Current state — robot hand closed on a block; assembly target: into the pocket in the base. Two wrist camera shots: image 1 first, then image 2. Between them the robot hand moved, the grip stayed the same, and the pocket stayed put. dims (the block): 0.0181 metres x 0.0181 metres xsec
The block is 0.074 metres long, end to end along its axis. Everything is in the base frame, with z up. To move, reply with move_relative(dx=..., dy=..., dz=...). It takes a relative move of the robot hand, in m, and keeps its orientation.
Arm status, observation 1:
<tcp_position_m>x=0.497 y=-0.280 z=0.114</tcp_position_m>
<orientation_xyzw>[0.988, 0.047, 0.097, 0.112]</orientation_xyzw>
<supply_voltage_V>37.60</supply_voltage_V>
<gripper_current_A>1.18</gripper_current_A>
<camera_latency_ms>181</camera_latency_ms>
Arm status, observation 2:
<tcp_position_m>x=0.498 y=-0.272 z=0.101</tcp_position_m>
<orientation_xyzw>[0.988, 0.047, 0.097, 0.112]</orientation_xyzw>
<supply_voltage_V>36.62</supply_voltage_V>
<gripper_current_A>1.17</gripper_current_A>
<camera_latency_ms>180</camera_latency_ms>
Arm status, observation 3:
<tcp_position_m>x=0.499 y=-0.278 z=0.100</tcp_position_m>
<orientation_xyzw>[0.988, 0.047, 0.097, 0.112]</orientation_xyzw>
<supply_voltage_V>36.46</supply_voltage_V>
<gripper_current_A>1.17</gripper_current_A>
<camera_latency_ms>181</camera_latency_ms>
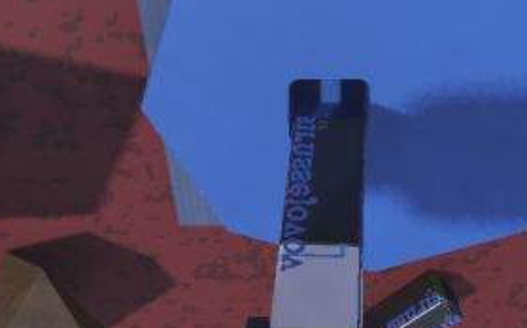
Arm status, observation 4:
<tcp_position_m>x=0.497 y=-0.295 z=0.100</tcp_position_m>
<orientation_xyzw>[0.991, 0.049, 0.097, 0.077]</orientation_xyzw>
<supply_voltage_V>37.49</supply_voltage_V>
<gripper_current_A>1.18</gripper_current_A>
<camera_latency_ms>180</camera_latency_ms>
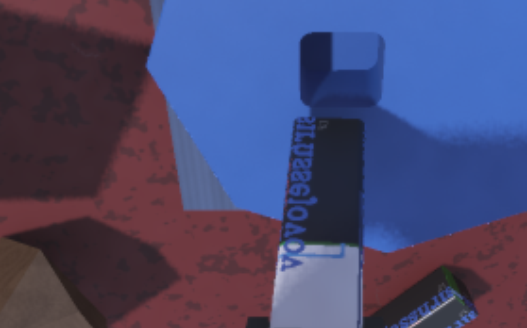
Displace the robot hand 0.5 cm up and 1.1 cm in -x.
move_relative(dx=-0.011, dy=0.000, dz=0.005)
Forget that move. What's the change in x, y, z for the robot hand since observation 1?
x=0.000 y=-0.015 z=-0.014
